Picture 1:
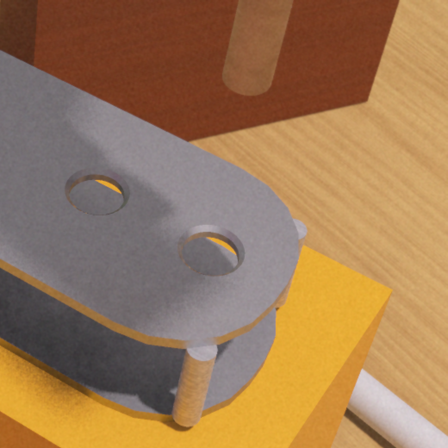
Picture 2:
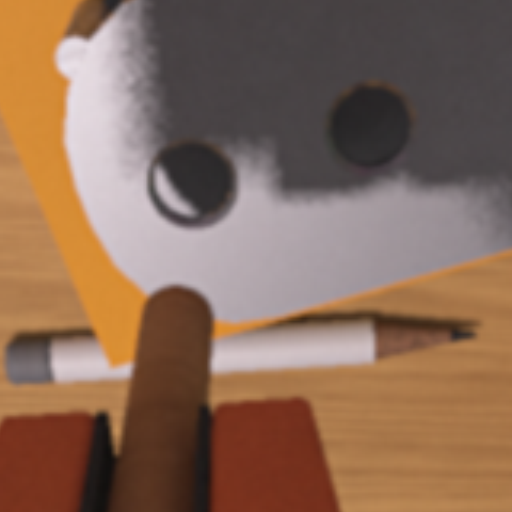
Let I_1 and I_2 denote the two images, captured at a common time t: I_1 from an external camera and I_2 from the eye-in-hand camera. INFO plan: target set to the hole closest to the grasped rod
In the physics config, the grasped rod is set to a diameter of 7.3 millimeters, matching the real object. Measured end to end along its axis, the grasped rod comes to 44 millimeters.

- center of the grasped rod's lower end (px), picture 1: (246, 78)
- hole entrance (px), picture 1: (211, 250)
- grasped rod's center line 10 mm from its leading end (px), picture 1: (259, 26)
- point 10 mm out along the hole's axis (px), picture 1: (219, 210)
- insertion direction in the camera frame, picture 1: [-0.03, 0.65, 0.76]
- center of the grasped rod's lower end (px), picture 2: (177, 319)
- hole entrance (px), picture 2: (192, 184)
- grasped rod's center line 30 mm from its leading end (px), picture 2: (158, 486)
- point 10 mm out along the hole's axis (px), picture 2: (190, 215)
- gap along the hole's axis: 39.7 mm
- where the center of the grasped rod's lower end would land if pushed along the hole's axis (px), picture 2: (191, 177)
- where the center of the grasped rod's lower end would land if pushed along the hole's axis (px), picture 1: (207, 253)
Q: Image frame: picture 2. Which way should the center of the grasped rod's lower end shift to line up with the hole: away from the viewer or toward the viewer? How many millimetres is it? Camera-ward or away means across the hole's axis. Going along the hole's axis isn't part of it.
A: away, 0.9 mm
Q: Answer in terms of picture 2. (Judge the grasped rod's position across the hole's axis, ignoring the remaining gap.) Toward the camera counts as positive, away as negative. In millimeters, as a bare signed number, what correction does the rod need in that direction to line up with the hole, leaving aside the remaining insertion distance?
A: -0.9
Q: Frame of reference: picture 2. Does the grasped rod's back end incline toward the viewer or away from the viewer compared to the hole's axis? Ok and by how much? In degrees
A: away, 0.6°
